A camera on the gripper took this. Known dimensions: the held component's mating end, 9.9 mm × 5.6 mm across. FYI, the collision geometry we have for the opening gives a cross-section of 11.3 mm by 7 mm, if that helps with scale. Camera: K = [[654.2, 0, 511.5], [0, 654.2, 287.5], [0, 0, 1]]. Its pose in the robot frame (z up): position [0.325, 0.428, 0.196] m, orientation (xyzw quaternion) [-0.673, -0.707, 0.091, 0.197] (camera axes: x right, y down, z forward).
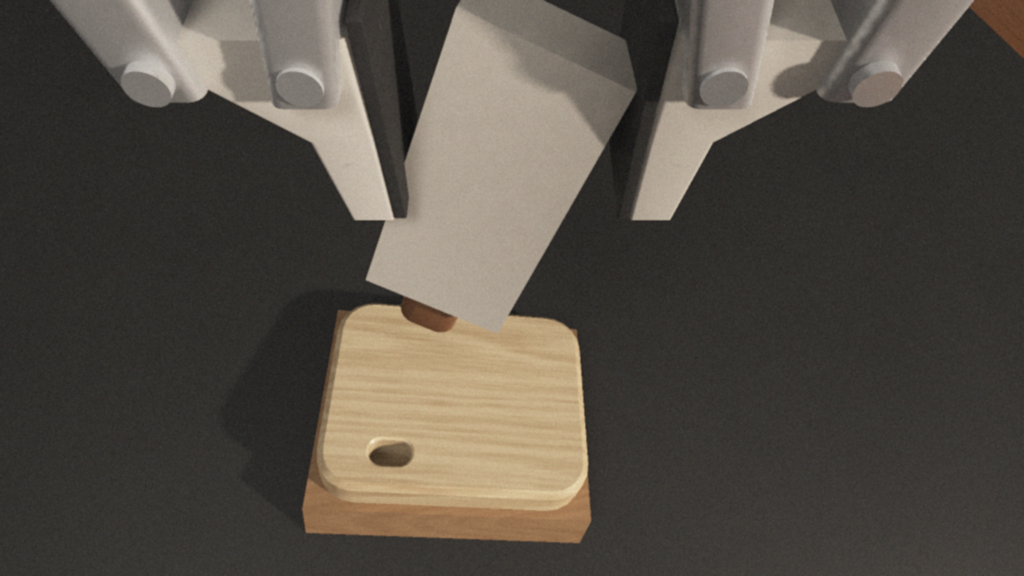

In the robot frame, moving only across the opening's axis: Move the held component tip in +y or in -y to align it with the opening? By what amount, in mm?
5.9 mm -y
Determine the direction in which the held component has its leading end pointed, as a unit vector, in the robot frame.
[0.30, -0.21, -0.93]
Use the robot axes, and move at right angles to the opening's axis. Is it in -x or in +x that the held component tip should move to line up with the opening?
-x
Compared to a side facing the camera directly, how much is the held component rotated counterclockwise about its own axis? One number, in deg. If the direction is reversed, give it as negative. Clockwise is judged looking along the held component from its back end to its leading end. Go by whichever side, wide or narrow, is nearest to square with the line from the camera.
+2
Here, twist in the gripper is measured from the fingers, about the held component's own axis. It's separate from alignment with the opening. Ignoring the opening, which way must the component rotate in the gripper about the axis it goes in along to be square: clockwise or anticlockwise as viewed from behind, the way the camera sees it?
anticlockwise
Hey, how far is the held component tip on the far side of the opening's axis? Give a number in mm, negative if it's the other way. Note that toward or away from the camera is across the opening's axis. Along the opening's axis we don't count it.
-1.9
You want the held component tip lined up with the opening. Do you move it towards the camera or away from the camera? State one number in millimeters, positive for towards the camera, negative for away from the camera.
-1.9
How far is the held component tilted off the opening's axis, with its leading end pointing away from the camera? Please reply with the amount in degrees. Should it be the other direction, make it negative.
-5
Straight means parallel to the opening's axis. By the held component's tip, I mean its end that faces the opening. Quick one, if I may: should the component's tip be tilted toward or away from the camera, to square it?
Away
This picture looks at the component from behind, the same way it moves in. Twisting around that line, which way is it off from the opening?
Clockwise.
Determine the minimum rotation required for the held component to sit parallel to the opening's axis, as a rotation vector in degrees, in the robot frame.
[12, 5, 2]
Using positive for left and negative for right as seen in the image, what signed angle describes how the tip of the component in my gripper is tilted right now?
12°
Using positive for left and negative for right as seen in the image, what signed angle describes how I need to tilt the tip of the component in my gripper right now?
-12°
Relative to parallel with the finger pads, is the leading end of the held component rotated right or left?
Left
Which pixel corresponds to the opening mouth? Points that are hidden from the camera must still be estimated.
[390, 451]
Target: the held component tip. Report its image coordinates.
[427, 315]
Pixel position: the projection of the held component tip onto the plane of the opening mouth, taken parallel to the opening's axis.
[412, 459]
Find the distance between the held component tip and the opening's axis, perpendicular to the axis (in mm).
6.2
